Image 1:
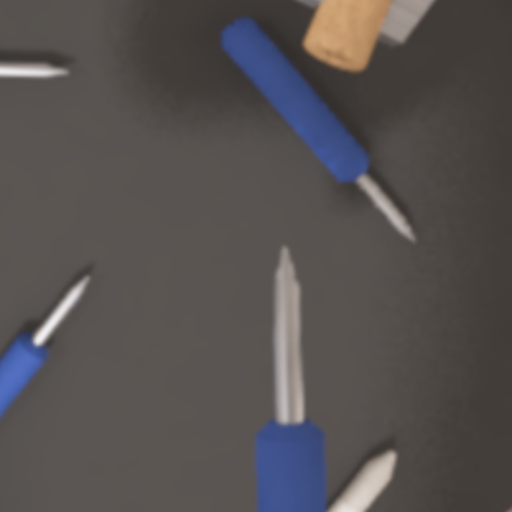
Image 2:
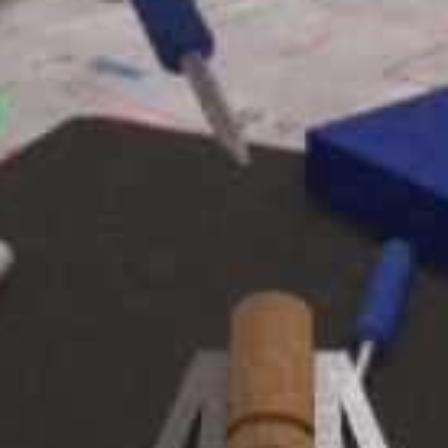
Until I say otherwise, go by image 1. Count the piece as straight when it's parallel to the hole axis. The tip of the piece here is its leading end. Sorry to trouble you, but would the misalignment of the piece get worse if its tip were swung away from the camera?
Yes
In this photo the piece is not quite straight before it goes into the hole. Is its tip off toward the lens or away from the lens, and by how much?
Away from the lens, 2.9°
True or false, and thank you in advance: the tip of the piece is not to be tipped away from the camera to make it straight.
True
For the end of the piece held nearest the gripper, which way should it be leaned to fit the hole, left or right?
left
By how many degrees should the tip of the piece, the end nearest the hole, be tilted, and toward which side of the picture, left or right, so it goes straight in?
24.2° to the right
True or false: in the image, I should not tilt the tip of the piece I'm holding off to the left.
True
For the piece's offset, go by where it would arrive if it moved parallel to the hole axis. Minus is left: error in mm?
3.9 mm
